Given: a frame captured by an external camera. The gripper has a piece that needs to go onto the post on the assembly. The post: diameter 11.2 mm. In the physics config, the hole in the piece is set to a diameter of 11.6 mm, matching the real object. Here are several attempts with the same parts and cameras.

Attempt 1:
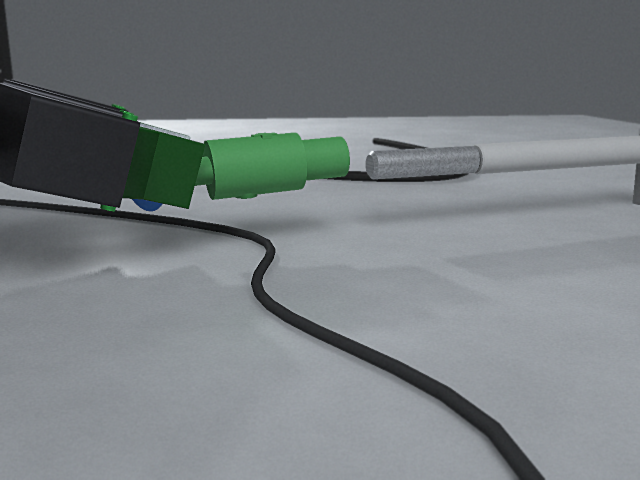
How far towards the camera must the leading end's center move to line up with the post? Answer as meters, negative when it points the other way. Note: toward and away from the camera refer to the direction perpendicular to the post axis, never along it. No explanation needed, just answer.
-0.0005

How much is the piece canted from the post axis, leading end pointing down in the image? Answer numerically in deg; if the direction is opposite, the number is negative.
-3
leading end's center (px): (342, 156)

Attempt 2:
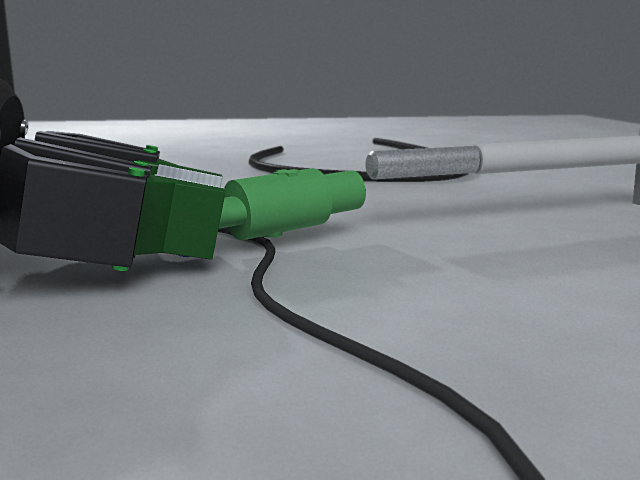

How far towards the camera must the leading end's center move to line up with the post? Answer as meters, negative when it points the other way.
0.0018

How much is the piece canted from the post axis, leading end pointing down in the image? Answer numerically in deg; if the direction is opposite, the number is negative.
-5
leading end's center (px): (354, 189)

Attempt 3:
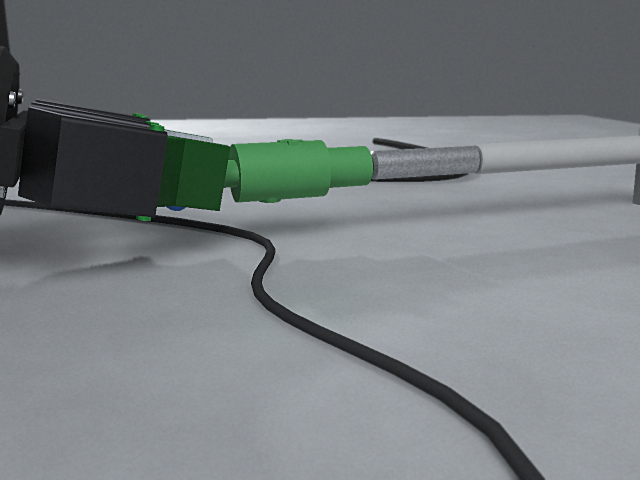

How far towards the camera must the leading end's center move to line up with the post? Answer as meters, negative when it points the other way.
0.0000

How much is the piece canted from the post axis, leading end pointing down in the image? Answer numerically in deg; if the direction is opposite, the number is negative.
0
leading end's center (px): (365, 165)

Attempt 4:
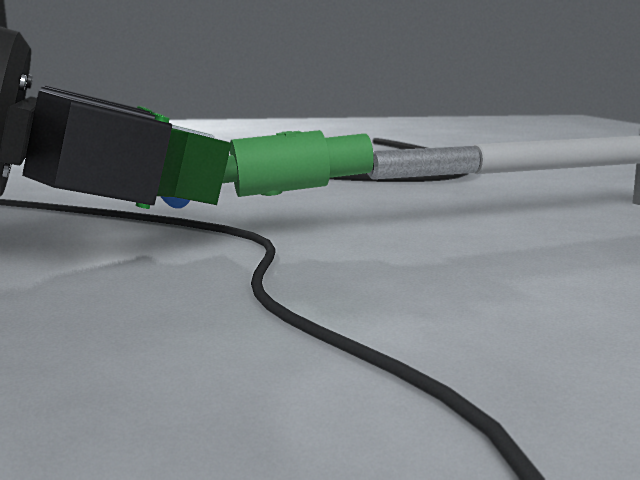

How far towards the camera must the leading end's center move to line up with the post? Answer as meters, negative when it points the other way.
-0.0008

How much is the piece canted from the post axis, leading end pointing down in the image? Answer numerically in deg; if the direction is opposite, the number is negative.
-3
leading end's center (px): (367, 153)

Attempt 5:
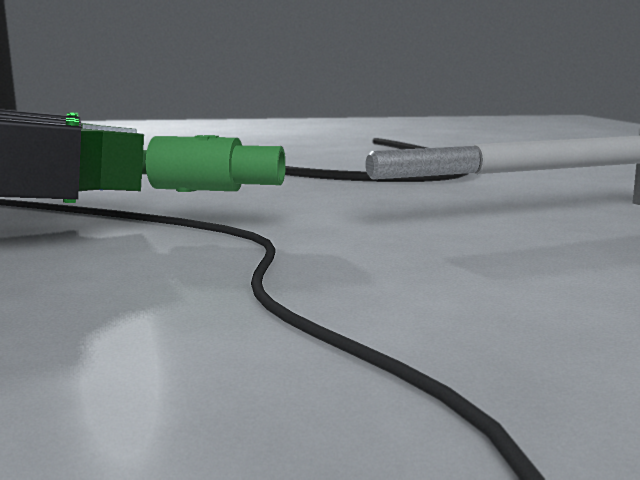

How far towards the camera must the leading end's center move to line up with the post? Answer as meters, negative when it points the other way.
0.0133

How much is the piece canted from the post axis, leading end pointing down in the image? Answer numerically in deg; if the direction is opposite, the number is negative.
5
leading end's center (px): (281, 165)

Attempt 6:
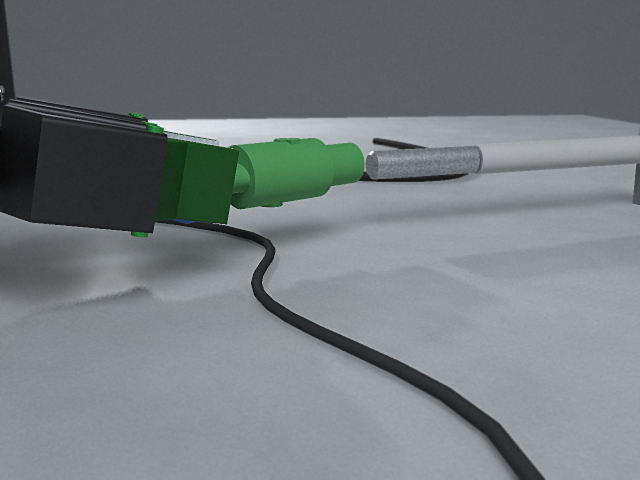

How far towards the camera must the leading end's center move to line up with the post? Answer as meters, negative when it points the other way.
-0.0042

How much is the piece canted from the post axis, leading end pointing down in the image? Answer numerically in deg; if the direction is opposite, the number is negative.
-3
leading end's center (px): (351, 162)

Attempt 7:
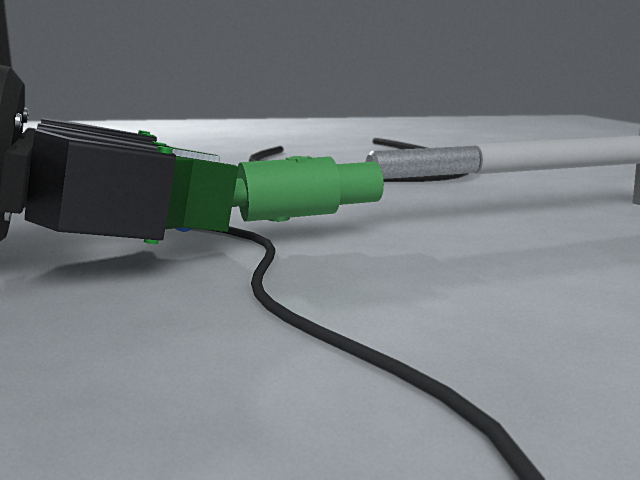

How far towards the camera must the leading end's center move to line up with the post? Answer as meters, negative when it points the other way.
-0.0065

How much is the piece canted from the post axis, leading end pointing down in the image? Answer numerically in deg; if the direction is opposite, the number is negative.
-1
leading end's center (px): (376, 181)

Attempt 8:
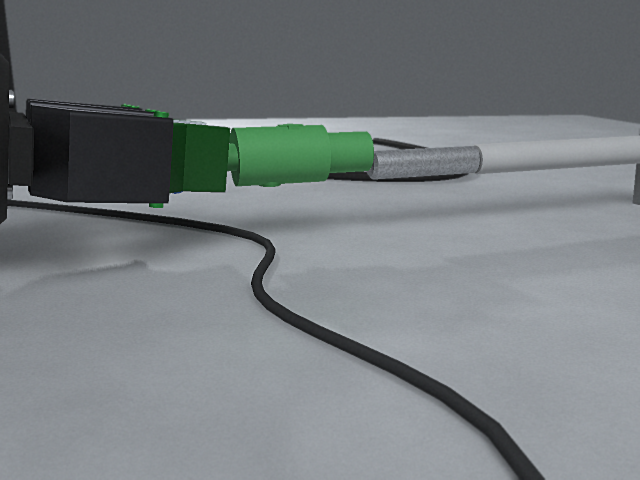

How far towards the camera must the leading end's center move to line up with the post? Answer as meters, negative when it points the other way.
-0.0010

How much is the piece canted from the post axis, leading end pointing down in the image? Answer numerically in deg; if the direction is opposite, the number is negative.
0
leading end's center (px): (367, 151)
